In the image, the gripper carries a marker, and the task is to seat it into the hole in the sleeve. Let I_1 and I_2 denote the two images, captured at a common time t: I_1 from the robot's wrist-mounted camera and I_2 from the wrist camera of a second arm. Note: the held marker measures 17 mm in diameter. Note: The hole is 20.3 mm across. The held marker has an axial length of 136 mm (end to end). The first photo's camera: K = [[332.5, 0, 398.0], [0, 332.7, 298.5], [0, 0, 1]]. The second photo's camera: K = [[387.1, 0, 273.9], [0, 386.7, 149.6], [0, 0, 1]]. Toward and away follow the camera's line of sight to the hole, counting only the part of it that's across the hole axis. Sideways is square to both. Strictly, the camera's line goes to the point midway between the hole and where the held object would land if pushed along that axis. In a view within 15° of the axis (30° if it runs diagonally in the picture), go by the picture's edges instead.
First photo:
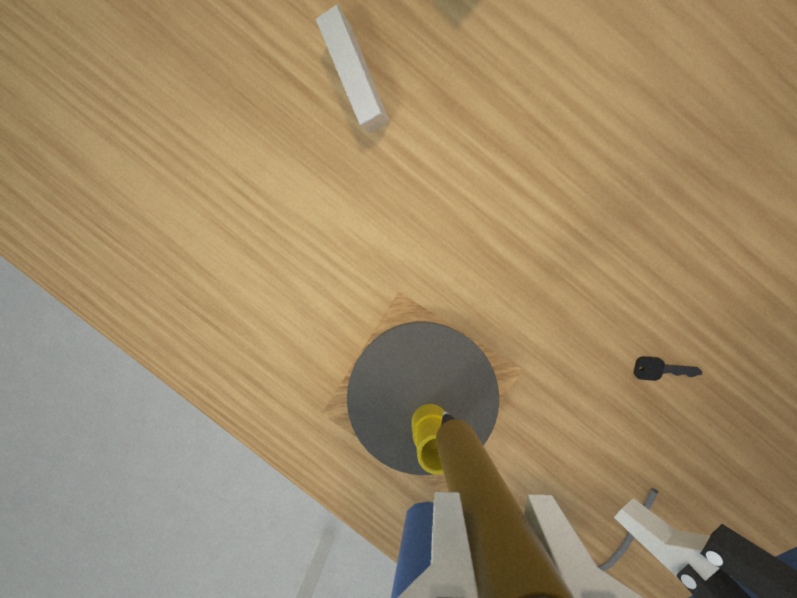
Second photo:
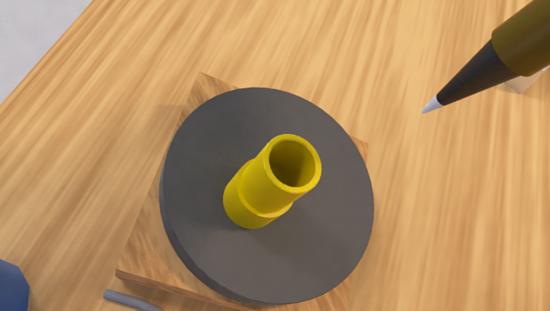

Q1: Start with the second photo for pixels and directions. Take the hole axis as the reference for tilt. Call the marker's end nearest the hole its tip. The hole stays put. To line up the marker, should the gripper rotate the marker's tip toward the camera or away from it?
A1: Rotate the tip 2° away from the camera.

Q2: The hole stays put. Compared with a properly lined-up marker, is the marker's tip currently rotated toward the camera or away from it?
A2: The tip is rotated 2° toward the camera.

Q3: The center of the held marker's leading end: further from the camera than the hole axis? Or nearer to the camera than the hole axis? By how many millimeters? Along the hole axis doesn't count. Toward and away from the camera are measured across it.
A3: 35.7 mm further

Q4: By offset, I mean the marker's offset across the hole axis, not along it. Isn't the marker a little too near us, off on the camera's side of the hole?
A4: No
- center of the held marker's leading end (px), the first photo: (444, 413)
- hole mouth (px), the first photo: (437, 454)
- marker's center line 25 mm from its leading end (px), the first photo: (451, 429)
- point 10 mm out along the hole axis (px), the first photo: (439, 462)
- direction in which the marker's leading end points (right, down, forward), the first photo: [0.01, 0.04, 1.00]
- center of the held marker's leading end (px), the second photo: (423, 111)
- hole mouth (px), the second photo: (293, 162)
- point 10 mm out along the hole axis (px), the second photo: (304, 153)
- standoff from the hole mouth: 35.2 mm
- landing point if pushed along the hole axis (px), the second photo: (368, 148)
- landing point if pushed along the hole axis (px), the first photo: (437, 394)

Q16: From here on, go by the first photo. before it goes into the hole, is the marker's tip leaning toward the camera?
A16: no

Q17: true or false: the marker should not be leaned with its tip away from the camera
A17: true
